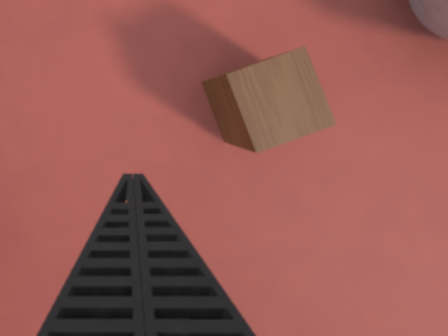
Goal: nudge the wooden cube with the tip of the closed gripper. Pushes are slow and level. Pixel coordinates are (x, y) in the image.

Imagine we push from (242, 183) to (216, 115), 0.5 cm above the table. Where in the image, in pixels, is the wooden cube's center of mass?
(259, 100)

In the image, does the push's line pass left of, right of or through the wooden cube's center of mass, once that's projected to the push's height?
Left of it

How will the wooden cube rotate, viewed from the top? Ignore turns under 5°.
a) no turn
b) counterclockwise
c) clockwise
c
